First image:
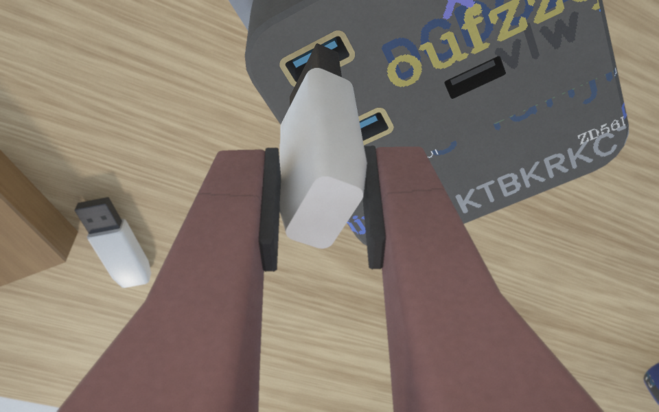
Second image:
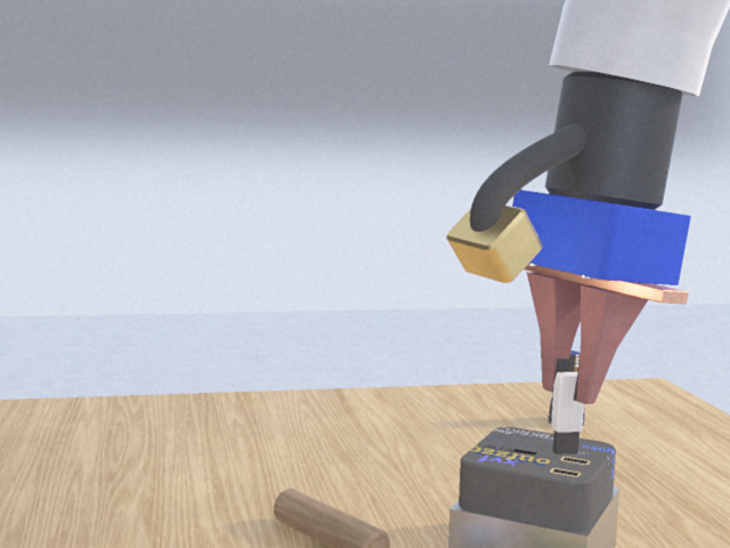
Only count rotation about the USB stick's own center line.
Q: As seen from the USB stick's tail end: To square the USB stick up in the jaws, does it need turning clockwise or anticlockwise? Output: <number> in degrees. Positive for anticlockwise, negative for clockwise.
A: 27
